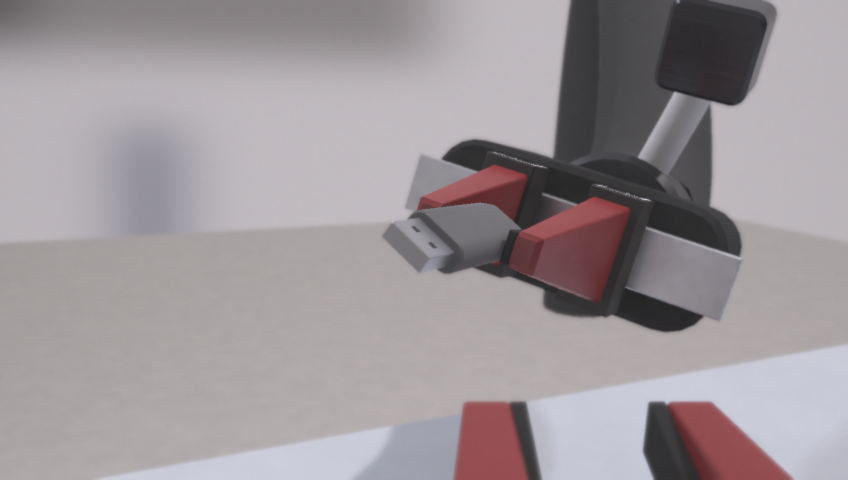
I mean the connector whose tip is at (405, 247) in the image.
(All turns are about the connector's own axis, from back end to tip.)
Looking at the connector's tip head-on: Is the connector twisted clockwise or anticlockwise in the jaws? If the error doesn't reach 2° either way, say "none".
clockwise
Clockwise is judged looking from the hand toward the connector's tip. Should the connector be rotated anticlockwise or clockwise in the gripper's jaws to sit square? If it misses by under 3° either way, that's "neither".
clockwise
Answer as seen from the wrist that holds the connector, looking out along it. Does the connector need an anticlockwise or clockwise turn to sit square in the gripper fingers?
clockwise
